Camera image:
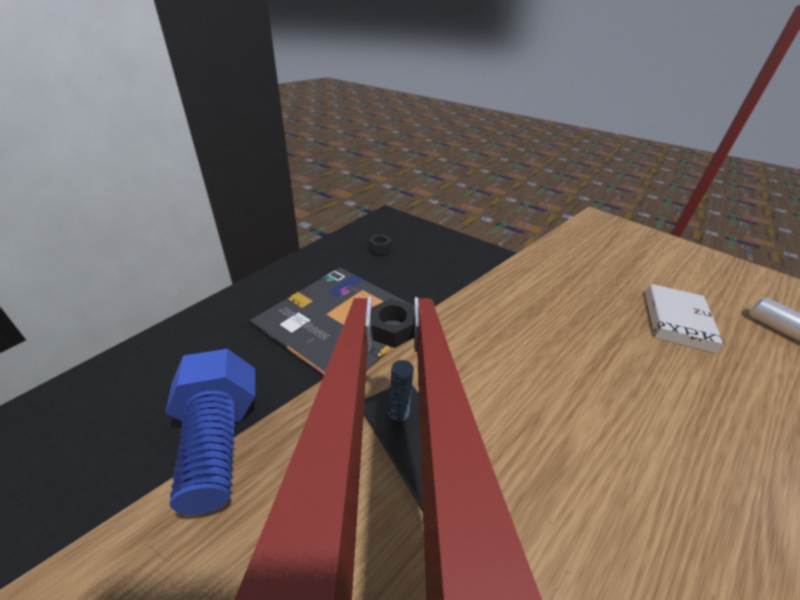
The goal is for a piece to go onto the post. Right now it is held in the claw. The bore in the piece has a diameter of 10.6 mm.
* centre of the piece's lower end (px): x=392, y=330
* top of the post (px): x=402, y=367
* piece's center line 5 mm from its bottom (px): x=392, y=321
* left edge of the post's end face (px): x=391, y=366
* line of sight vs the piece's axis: 43°
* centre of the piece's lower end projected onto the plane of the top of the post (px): x=390, y=370
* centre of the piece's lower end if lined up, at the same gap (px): x=405, y=328
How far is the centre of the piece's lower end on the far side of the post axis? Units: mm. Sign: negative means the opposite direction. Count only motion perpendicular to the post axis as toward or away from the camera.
-1.8
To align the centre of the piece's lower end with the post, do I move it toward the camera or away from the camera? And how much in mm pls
1.8 mm away
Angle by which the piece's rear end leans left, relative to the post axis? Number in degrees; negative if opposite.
1
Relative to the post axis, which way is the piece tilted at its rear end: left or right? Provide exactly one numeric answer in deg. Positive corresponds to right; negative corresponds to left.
-1
